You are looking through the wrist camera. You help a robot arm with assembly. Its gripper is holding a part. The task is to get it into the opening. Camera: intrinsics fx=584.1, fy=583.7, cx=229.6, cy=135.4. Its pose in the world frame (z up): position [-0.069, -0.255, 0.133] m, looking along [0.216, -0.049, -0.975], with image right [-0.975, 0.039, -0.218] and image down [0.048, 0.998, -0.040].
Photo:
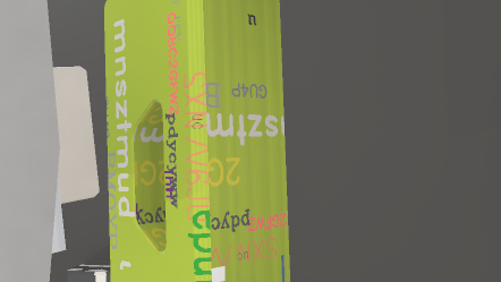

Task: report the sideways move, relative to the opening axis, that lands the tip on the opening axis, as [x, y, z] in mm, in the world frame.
[-6.1, 6.8, 4.4]

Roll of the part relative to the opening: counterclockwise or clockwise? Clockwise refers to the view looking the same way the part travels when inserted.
clockwise

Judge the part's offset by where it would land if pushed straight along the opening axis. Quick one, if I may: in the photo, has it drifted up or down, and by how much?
Up, 7 mm

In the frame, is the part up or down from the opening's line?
It's up from the line in the frame.

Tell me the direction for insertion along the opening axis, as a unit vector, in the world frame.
[-0.59, 0.00, -0.81]

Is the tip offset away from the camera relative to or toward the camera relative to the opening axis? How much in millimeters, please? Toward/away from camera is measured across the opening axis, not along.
8 mm away

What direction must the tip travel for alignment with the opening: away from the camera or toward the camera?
toward

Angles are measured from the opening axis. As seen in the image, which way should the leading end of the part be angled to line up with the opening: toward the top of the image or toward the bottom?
bottom

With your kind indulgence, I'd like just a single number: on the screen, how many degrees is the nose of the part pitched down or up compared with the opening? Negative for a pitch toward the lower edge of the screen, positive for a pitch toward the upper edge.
+6°
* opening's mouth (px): (147, 176)
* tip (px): (84, 132)
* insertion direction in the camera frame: [0.75, 0.00, 0.66]
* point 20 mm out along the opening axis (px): (5, 183)
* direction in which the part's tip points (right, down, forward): [0.74, -0.11, 0.66]
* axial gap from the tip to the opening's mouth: 6 mm
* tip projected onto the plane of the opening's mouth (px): (118, 132)
